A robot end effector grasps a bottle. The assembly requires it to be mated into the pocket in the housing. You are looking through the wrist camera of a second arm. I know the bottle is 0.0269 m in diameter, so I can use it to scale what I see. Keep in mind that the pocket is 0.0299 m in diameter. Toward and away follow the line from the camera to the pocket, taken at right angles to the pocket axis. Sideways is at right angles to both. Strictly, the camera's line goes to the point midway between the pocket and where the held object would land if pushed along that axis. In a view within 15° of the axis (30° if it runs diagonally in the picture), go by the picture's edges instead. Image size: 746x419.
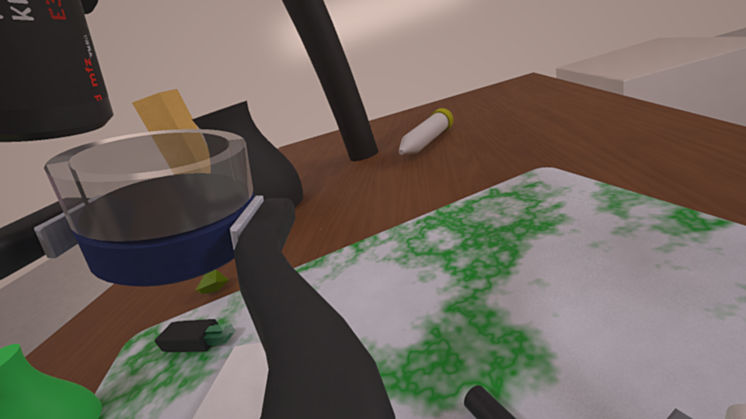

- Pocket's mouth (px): (156, 149)
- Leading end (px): (43, 127)
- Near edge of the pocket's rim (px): (171, 168)
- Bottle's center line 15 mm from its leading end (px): (14, 54)
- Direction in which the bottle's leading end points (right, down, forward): [-0.05, 0.89, 0.45]
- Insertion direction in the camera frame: [-0.01, 0.89, 0.45]
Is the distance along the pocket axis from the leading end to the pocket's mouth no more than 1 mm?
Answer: No
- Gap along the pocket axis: 0.3 cm
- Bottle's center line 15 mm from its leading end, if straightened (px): (12, 54)
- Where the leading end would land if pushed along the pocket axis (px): (49, 142)
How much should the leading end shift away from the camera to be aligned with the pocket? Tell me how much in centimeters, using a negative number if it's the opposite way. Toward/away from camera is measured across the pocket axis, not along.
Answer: -2.1
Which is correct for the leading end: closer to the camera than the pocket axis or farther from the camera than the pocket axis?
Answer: Farther
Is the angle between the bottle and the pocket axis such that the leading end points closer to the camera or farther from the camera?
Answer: Farther
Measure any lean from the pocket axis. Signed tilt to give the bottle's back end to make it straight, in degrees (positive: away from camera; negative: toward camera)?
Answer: +2°
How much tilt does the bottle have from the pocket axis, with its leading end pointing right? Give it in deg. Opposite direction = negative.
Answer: -1
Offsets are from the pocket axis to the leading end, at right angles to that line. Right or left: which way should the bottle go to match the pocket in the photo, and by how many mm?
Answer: Right, 18 mm
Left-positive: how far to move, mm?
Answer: -18 mm
